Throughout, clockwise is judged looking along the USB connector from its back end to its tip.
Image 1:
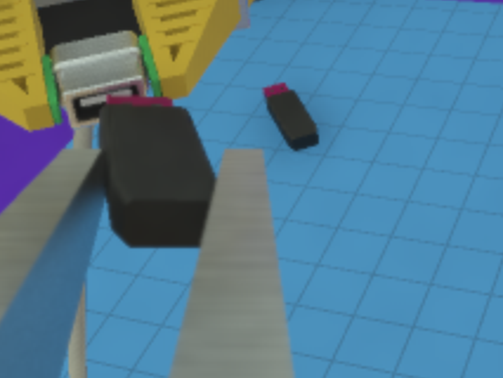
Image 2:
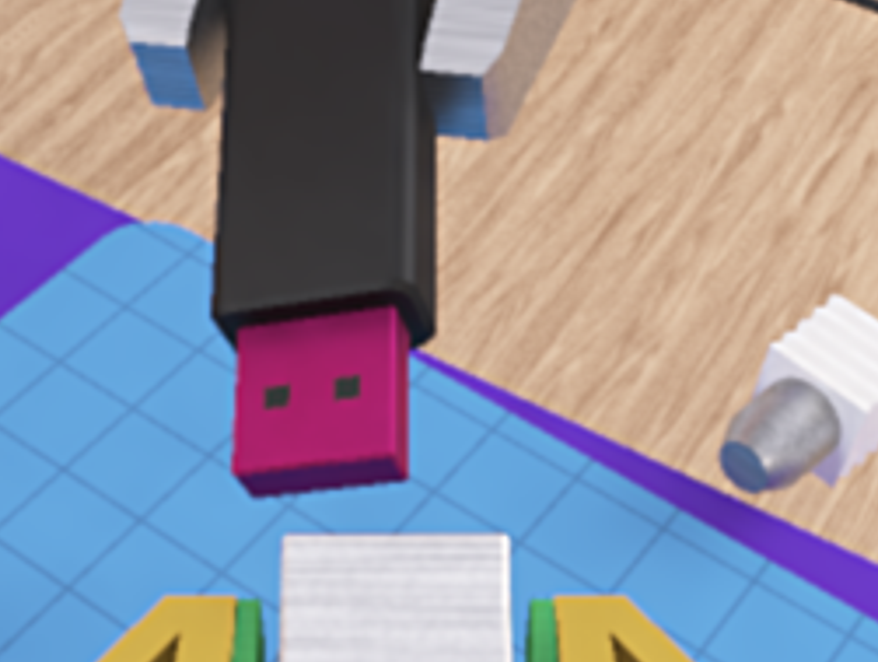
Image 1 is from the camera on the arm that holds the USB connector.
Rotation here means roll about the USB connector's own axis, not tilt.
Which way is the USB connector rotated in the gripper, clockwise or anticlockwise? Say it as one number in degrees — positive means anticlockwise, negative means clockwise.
-6.8

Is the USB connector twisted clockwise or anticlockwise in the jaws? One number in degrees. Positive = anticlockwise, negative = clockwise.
-6.8

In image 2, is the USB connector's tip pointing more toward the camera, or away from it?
toward
